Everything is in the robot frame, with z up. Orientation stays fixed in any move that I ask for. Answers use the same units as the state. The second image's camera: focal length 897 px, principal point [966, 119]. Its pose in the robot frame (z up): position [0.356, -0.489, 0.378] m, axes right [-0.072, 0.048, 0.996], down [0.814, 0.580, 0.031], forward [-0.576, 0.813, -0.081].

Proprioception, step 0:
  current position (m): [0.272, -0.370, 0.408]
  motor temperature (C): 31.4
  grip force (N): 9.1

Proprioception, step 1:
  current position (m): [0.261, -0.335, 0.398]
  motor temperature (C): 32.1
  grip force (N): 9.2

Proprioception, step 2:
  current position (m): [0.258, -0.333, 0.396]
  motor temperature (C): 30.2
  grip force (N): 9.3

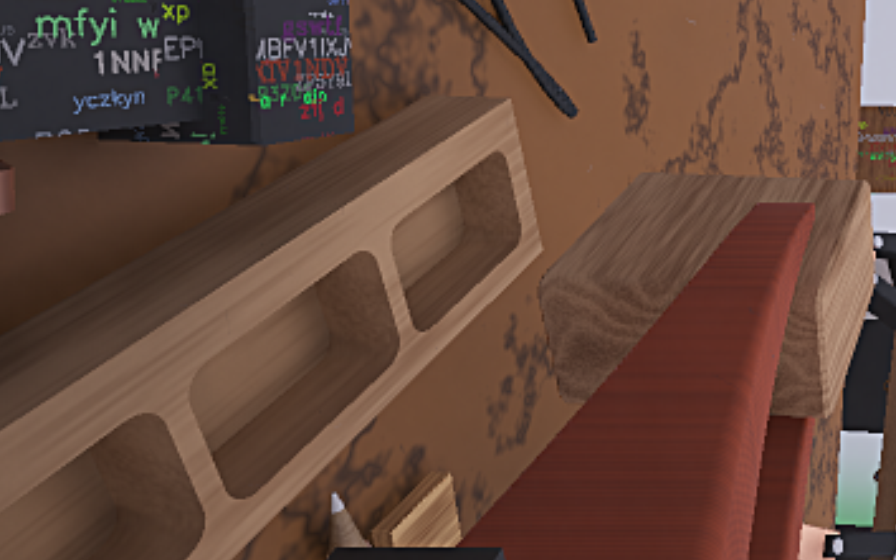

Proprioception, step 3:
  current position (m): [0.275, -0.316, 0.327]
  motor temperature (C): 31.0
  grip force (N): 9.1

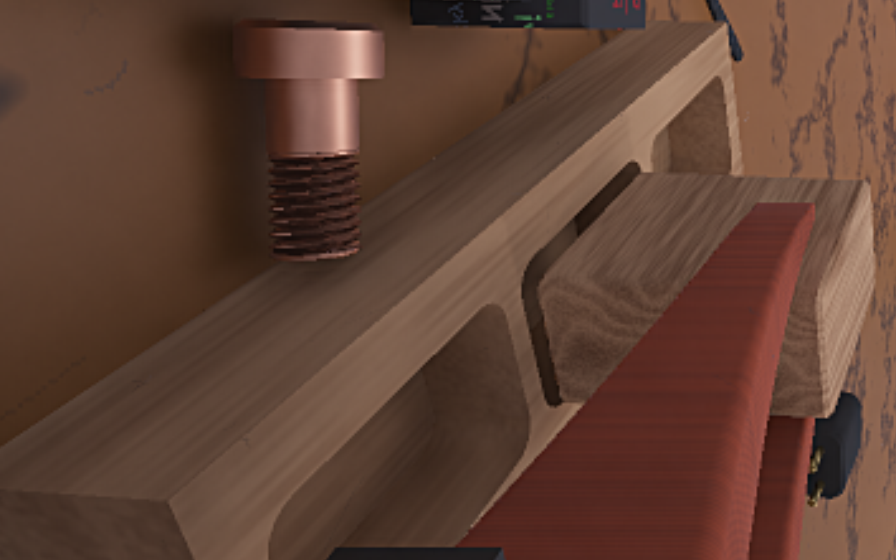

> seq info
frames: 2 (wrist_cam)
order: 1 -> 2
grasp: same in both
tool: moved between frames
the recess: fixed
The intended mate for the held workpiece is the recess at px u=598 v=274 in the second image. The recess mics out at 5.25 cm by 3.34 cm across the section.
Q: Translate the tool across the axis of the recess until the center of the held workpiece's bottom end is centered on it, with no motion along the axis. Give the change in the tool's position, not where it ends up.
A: [-0.001, 0.001, 0.000]
